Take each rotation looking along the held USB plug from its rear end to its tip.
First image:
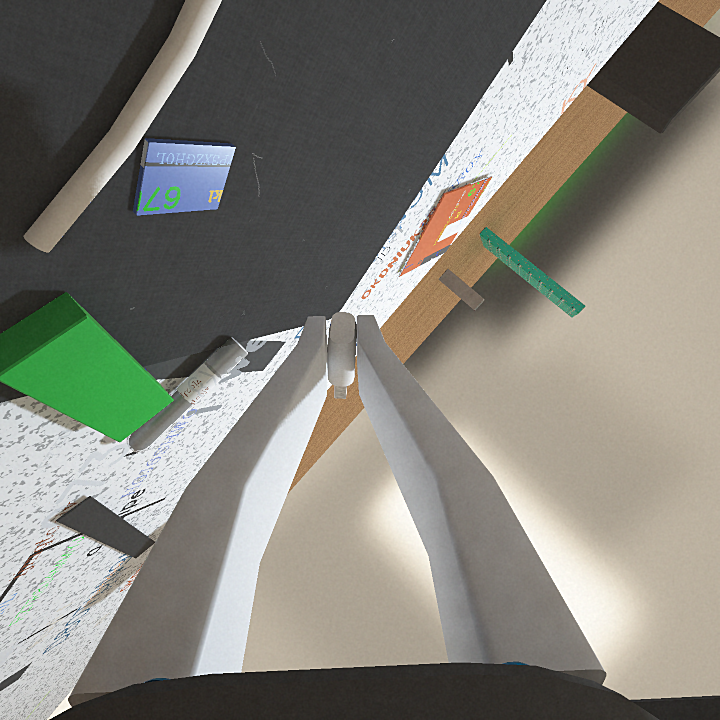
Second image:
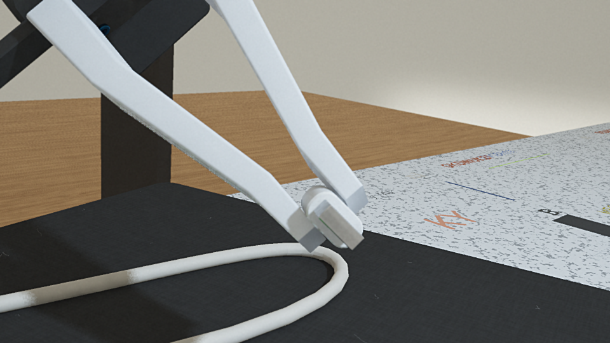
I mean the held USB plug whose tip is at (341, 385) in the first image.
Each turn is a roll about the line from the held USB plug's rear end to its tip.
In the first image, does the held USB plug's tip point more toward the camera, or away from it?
away

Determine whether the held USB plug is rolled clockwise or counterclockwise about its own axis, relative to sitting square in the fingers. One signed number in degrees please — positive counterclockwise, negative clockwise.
-5

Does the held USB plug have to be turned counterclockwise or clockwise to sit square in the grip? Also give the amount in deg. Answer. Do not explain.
counterclockwise, 5 deg
